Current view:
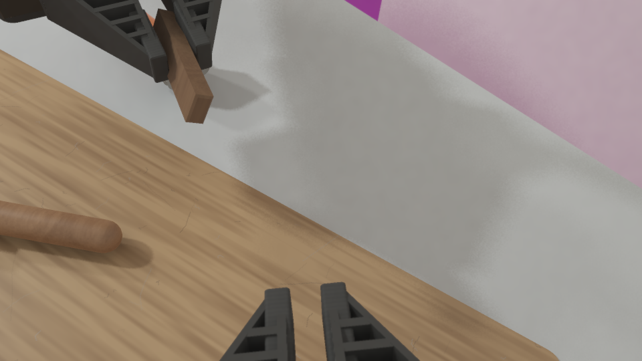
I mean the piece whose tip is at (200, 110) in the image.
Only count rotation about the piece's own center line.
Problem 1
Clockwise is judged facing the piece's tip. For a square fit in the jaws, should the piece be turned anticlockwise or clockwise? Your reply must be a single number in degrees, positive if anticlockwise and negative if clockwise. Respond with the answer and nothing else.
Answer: 27
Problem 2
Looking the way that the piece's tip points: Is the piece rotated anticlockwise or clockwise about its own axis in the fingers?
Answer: Anticlockwise
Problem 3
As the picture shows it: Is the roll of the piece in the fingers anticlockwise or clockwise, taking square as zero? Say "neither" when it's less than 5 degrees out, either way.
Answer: Clockwise
